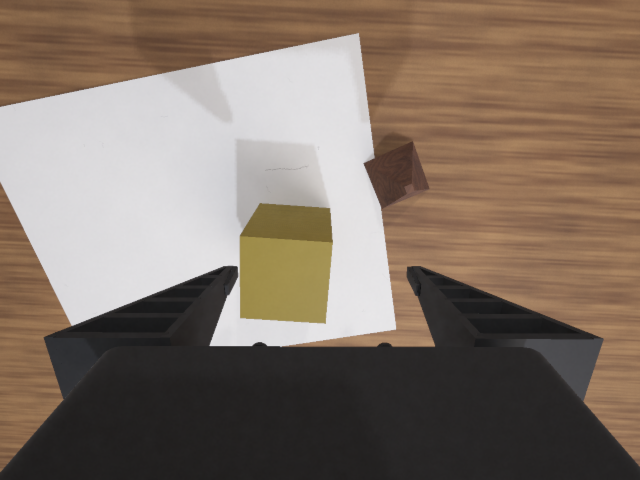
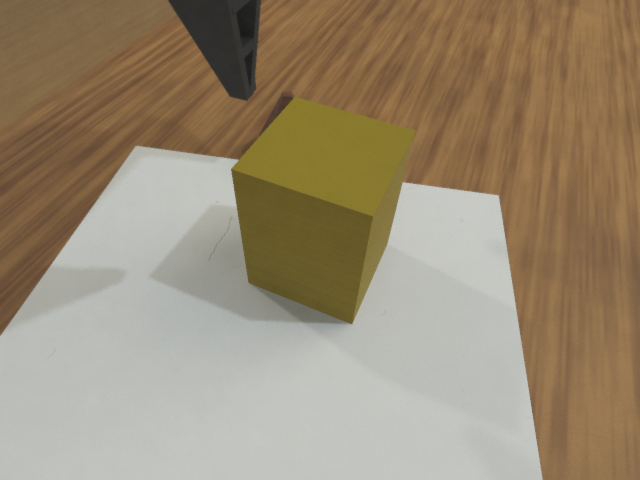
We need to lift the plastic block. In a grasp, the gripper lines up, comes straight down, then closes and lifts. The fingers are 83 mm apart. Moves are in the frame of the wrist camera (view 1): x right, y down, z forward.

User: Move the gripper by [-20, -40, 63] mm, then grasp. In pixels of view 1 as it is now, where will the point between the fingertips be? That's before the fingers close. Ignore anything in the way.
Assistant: [291, 203]

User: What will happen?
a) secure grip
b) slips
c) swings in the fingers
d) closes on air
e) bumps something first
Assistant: b
